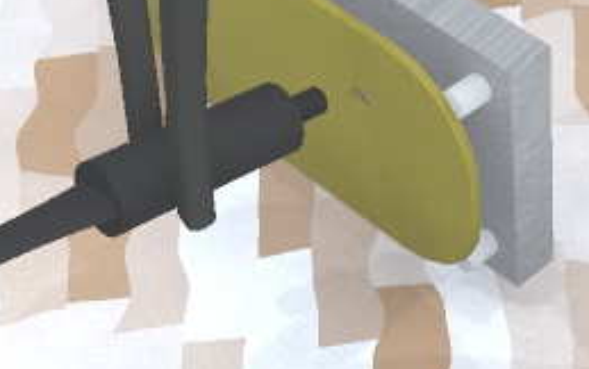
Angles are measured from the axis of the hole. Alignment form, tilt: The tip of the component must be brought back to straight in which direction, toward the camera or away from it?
The tip must be brought back 7° toward the camera.
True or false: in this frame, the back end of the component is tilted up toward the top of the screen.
True
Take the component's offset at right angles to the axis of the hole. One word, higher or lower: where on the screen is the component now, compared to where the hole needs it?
higher
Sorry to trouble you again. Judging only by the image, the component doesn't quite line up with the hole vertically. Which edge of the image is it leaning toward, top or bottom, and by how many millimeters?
Top, 3.5 mm
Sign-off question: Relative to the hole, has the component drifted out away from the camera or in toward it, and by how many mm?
In toward the camera, 2.3 mm
